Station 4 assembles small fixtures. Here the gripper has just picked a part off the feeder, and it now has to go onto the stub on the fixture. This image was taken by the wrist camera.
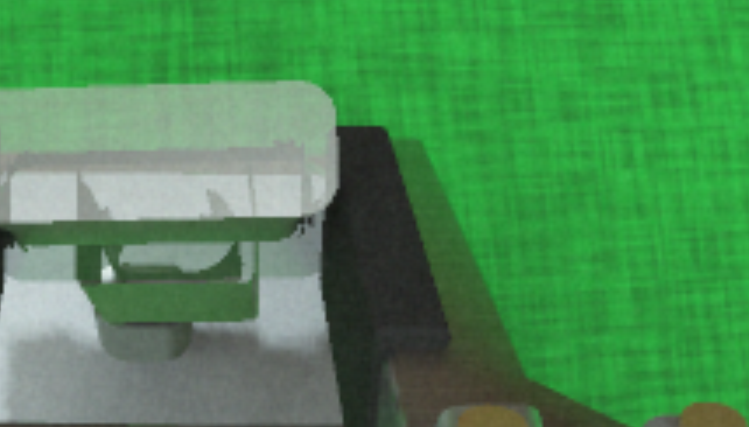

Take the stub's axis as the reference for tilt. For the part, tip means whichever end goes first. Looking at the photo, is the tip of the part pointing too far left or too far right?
It's pointing too far right.
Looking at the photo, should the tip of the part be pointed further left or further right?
It should be pointed further left.
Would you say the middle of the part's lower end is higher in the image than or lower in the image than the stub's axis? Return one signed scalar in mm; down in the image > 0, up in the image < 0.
-0.1
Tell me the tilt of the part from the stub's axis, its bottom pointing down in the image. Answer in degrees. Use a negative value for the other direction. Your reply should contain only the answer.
+1
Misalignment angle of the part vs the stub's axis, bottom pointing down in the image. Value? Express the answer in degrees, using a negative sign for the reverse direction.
+1
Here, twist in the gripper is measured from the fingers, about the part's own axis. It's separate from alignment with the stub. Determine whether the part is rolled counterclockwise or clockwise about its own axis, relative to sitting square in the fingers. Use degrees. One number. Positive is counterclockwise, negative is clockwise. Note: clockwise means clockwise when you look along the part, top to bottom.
0
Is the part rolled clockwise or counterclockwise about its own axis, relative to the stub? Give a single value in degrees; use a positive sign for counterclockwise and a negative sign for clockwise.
0
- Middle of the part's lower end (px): (179, 267)
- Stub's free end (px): (143, 295)
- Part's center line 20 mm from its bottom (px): (162, 218)
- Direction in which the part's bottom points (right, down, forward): [0.11, 0.27, 0.96]
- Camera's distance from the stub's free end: 17.9 cm
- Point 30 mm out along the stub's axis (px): (142, 237)
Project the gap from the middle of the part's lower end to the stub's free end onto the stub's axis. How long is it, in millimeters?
Hard to tell when looking along the axis: roughly 0 to 19 mm. A look from the side would help.
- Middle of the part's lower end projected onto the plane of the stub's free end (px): (177, 294)
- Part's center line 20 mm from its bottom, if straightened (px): (183, 223)
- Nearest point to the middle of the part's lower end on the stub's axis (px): (143, 268)
